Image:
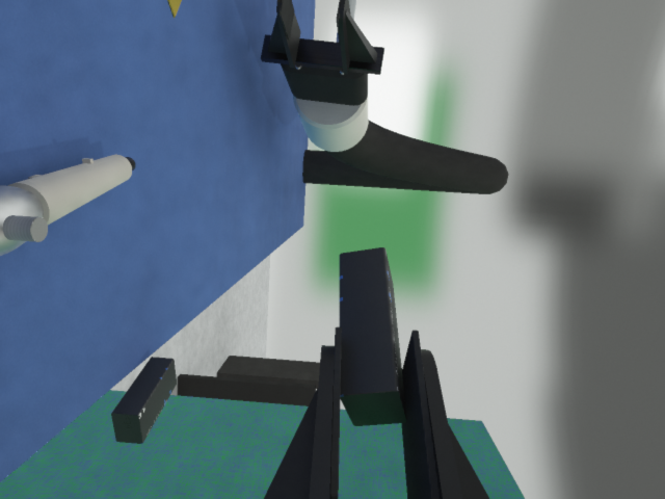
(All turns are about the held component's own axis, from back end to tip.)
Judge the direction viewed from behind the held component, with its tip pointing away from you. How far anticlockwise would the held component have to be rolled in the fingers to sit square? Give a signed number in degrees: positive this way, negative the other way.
-14.1

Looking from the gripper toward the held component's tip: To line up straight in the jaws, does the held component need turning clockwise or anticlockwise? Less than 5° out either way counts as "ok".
Clockwise

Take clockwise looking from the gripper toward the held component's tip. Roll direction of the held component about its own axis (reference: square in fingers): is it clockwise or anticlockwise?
Anticlockwise
